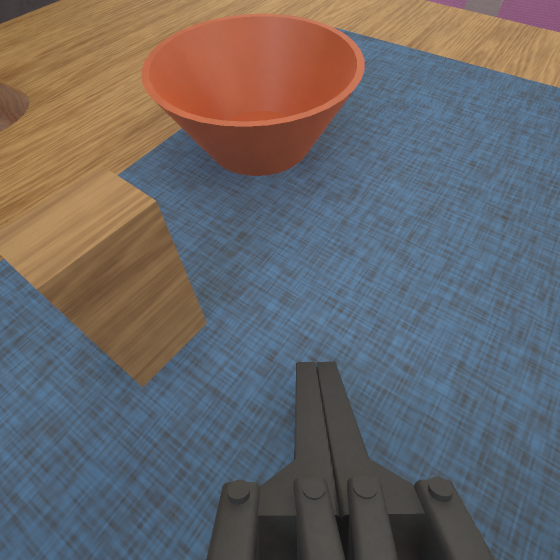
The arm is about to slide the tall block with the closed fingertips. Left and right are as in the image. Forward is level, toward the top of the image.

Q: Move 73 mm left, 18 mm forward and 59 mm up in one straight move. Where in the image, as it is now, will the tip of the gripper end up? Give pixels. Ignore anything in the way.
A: [24, 235]

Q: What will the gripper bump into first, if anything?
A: The tall block

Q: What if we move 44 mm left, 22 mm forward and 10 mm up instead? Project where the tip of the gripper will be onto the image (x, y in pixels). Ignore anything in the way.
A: [192, 315]

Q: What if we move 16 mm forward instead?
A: [313, 341]

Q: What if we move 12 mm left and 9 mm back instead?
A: [282, 410]

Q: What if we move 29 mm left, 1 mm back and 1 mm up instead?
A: [231, 385]

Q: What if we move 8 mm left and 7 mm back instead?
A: [293, 402]
